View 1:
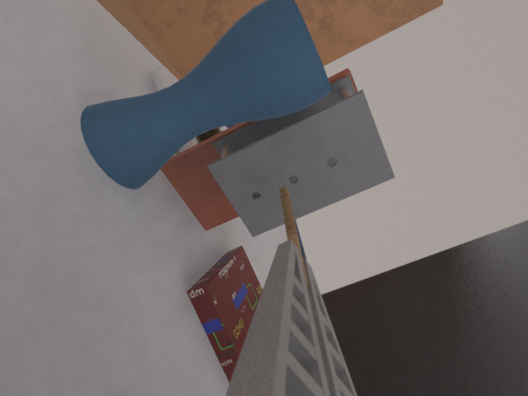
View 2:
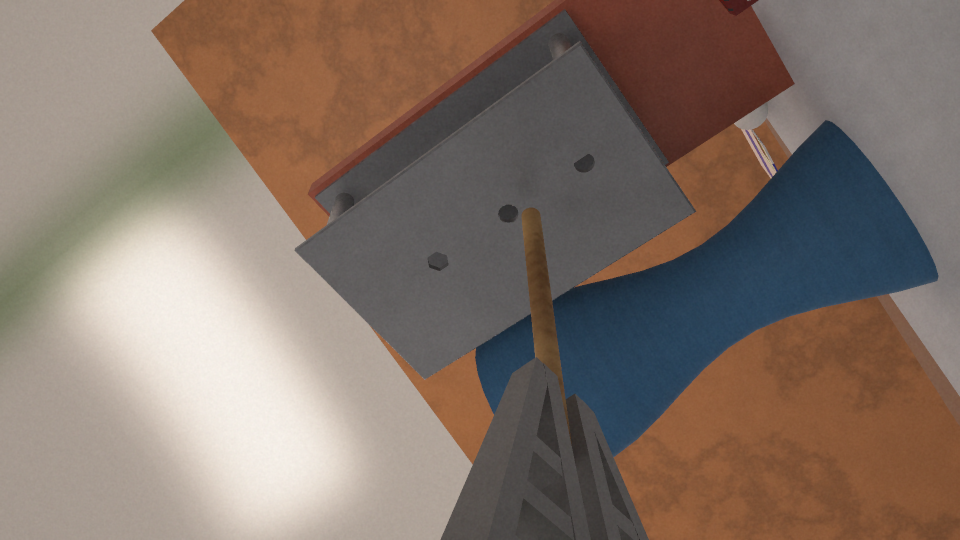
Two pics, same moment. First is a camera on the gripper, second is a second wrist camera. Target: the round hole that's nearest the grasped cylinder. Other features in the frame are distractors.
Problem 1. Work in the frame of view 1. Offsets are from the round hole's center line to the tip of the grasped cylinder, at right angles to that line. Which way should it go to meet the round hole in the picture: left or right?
Right
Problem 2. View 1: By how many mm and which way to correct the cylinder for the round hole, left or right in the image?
5 mm right
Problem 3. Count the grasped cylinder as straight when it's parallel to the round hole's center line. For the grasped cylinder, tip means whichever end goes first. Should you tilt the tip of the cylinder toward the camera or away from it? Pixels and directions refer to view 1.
toward
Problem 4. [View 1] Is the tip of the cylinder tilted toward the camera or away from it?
away
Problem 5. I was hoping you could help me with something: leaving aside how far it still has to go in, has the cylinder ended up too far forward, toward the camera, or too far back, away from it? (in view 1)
back
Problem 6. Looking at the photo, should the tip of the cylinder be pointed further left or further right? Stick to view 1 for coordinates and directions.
It should be pointed further right.
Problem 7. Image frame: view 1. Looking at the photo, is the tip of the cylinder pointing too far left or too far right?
It's pointing too far left.
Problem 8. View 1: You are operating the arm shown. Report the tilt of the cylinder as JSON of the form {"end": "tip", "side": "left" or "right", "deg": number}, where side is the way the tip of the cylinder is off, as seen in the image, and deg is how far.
{"end": "tip", "side": "left", "deg": 1.8}
